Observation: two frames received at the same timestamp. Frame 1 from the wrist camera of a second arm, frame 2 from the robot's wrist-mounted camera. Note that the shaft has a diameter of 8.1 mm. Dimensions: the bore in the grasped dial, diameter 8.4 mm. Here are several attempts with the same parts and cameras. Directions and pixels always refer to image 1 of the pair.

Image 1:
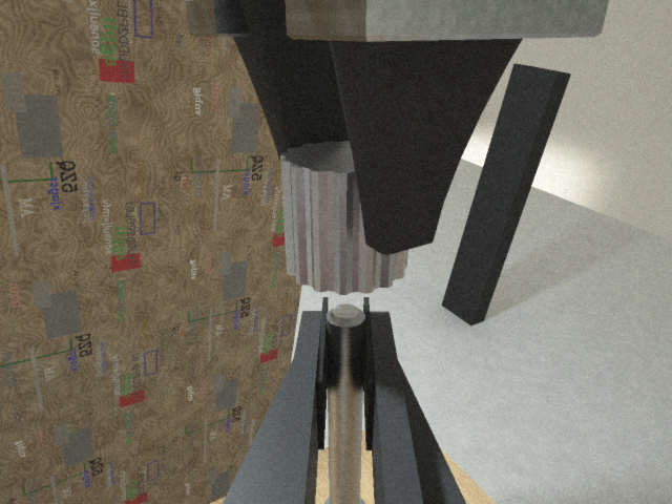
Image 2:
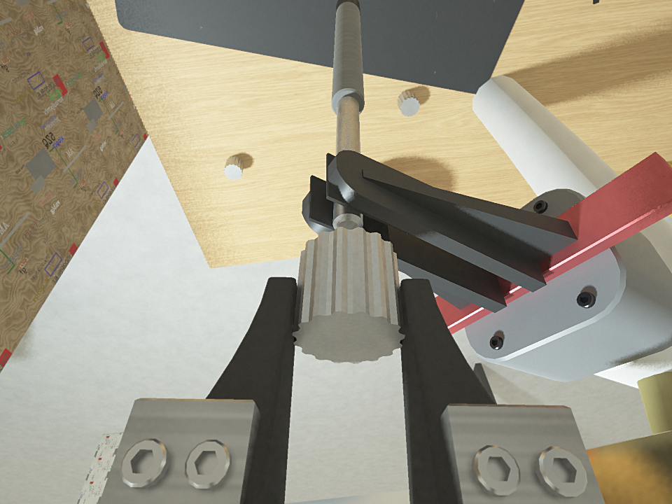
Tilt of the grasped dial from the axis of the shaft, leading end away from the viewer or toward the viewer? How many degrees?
0°
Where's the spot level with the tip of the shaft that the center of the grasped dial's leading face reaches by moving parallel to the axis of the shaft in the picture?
[346, 311]
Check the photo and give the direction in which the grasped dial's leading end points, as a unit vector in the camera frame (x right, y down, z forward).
[0.00, 0.90, 0.43]

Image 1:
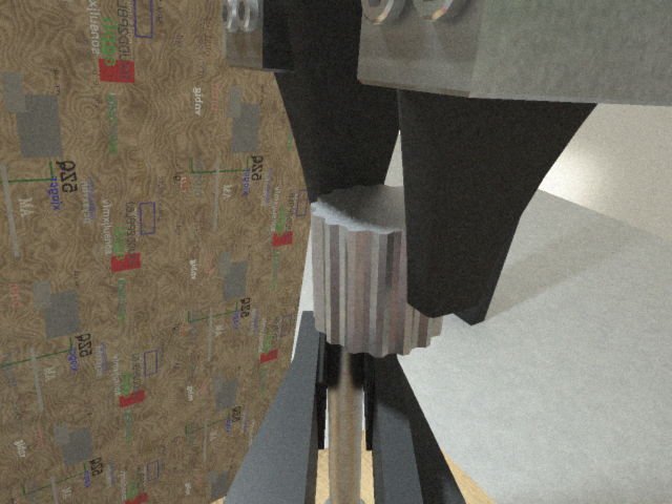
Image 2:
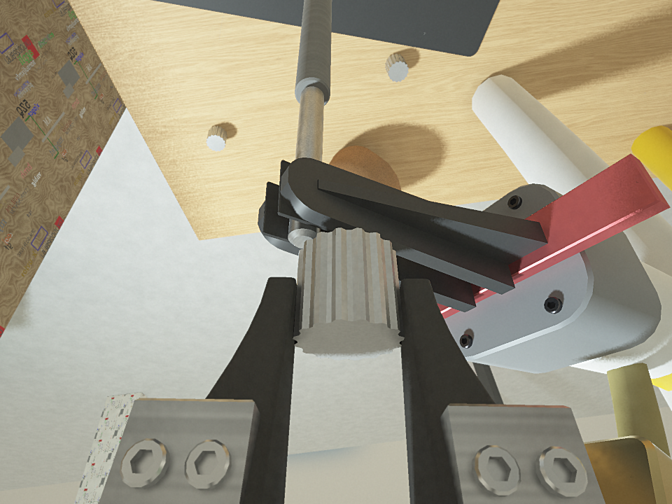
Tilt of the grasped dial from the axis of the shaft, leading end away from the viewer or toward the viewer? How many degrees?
0°
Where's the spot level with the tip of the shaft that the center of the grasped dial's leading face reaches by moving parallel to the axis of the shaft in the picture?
[376, 337]
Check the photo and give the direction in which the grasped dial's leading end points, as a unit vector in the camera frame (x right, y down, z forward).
[0.00, 0.90, 0.43]

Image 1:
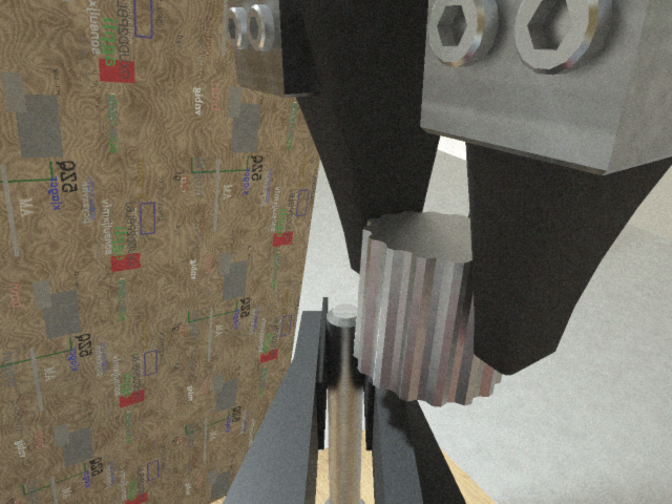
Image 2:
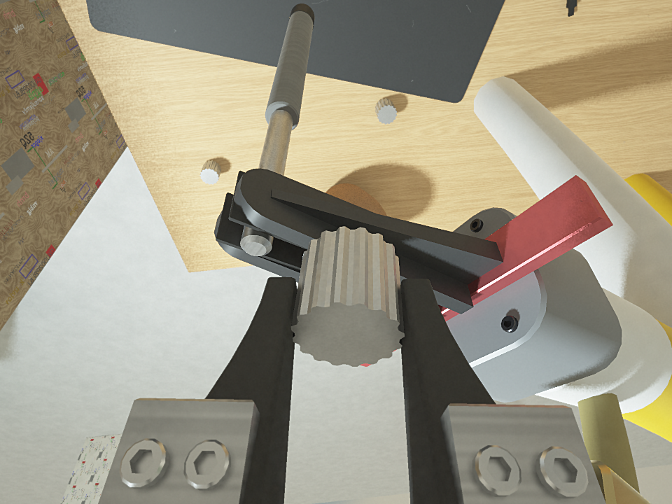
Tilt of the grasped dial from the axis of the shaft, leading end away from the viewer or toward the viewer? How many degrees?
5° toward
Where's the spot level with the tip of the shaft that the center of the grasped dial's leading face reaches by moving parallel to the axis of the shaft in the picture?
[424, 377]
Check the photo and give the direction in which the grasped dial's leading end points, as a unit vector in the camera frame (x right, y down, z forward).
[-0.05, 0.93, 0.35]

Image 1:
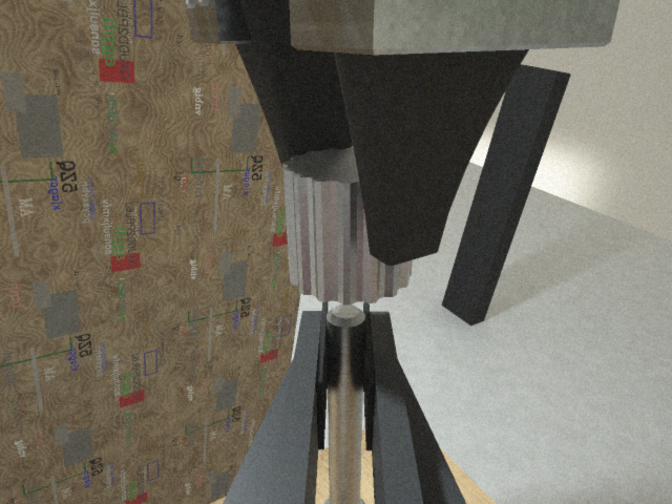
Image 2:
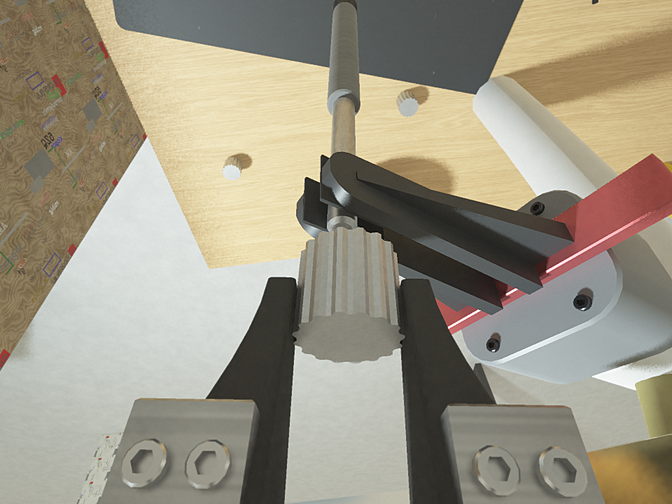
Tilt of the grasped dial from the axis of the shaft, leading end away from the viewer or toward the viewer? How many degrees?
0°
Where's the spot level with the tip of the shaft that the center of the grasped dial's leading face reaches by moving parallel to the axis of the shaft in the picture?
[349, 314]
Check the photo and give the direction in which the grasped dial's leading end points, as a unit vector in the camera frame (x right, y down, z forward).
[0.01, 0.90, 0.43]

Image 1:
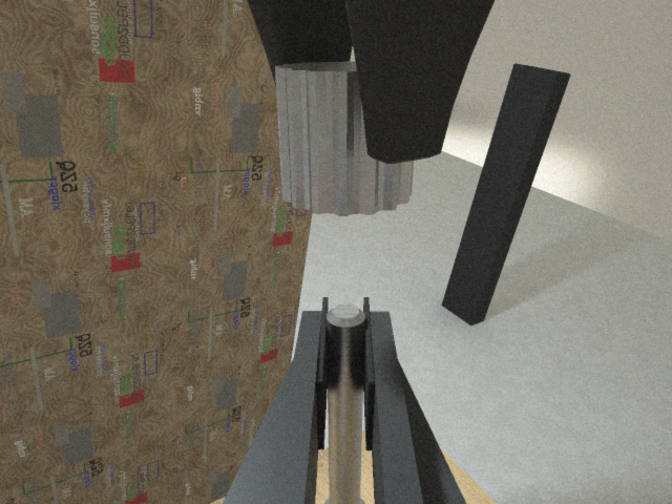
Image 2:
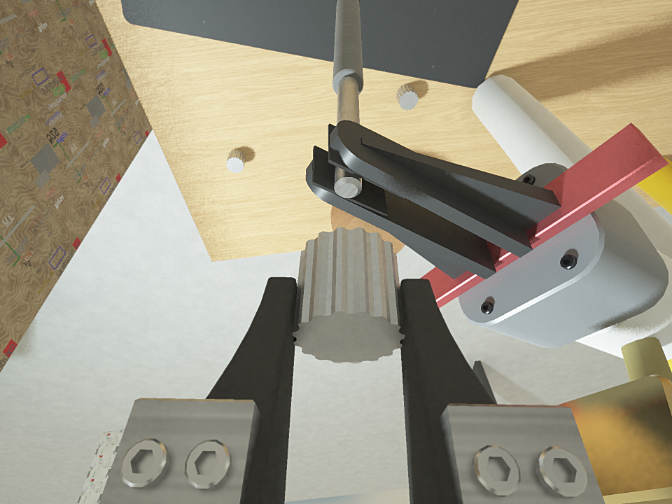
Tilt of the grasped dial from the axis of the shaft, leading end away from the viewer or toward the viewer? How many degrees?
0°
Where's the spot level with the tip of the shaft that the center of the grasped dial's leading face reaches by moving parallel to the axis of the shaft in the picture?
[345, 311]
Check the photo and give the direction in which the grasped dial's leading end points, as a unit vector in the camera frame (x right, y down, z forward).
[0.00, 0.90, 0.43]
